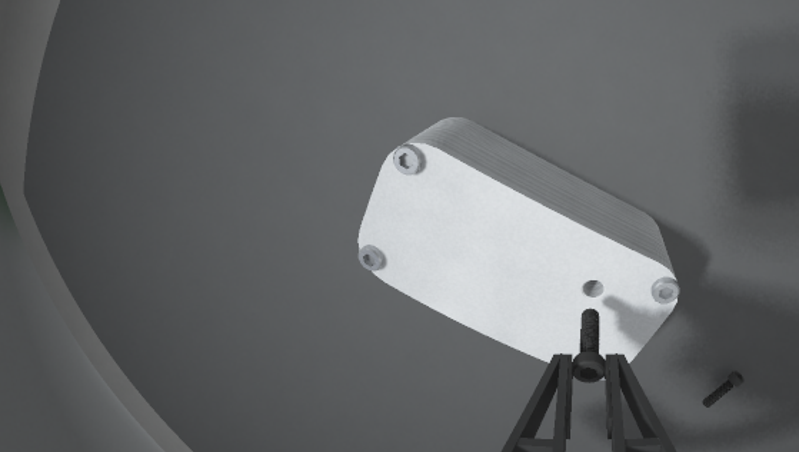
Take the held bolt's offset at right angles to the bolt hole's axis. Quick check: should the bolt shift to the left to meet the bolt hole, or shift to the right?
It should shift to the right.
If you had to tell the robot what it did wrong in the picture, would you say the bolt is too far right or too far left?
I'd say it's too far left.
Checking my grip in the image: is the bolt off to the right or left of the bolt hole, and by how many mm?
Left, 0.8 mm
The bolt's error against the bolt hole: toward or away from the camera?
Away
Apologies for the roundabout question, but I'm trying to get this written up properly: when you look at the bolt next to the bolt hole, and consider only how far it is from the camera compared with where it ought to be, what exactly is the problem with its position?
It's too far from the camera
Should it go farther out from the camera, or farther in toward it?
Farther in toward the camera, 0.7 mm.
